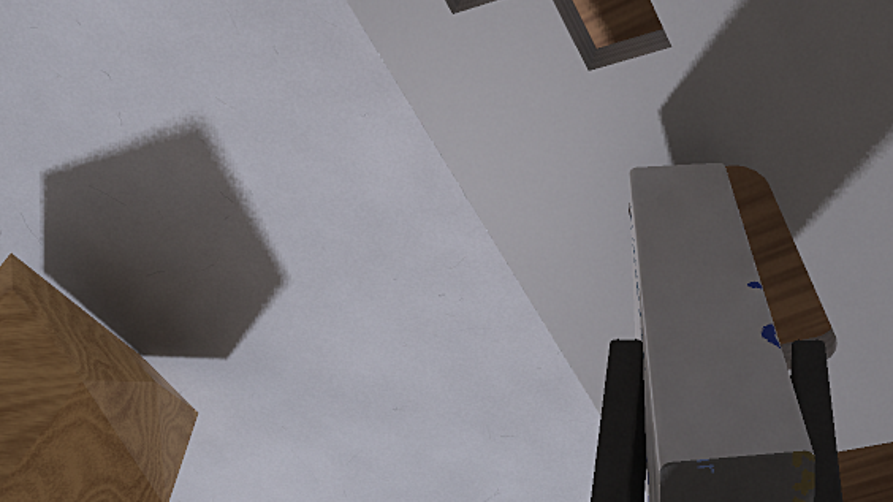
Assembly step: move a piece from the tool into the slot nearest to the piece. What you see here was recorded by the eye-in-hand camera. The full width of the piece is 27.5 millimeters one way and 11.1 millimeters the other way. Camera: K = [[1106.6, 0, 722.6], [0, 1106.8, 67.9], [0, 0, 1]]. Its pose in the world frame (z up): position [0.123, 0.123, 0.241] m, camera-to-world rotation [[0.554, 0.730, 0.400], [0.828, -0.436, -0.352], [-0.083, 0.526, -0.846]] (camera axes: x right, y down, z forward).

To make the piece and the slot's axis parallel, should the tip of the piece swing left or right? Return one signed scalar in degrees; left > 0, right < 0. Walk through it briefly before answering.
Tip at x=679, y=271
30 mm back along its center line: x=706, y=427
If it were straight, that would be at x=643, y=483
The difference has a component of 55.3 px right
At about 10.56 px/mm, that's 55.3 / 10.56 = 5.2 mm
Its back end leans asin(5.2 / 30) = 10° that way, so its tip points left
Answer: -10
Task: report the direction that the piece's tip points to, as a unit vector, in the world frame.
[0.08, -0.30, -0.95]
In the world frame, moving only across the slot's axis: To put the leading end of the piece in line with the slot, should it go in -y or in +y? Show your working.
Move right ≈ 7.1 mm, along [0.64, 0.77, 0.00]
Move away from the camera ≈ 7.1 mm, along [0.77, -0.64, 0.00]
y: 7.1 × 0.77 + 7.1 × -0.64 = 0.9 mm
Answer: +y
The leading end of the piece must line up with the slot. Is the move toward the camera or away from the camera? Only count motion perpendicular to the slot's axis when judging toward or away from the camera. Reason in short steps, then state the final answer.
Tip at x=679, y=271, slot at x=736, y=279
Gap along the axis ≈ 7.6 mm
Pushed straight in, it lands at x=686, y=229
Its miss has a component of 42.5 px toward the camera
Scale that way ≈ 5.99 px/mm
Offset = 42.5 / 5.99 = 7.1 mm
Answer: Away
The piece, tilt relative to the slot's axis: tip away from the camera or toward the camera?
Away
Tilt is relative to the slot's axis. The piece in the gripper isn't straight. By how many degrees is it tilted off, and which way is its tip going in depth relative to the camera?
15°, tip away from the camera
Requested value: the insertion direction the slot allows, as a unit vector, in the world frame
[0.00, 0.00, -1.00]
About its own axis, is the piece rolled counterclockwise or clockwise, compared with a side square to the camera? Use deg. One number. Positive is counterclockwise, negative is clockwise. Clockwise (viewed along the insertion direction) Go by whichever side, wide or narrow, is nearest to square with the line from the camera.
-8
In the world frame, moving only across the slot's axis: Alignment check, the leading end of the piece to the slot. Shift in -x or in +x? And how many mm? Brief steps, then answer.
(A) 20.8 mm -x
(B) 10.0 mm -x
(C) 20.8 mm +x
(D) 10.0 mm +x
Move right ≈ 7.1 mm, along [0.64, 0.77, 0.00]
Move away from the camera ≈ 7.1 mm, along [0.77, -0.64, 0.00]
x: 7.1 × 0.64 + 7.1 × 0.77 = 10.0 mm
Answer: D
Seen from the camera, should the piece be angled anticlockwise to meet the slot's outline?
Yes
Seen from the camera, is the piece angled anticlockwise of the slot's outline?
No
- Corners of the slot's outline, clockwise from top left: x=617, y=193, x=757, y=158, x=845, y=358, x=718, y=384
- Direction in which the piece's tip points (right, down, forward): [-0.12, -0.31, 0.94]
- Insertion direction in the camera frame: [0.08, -0.53, 0.85]
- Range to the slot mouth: 14.4 cm
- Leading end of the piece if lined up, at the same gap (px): x=731, y=322
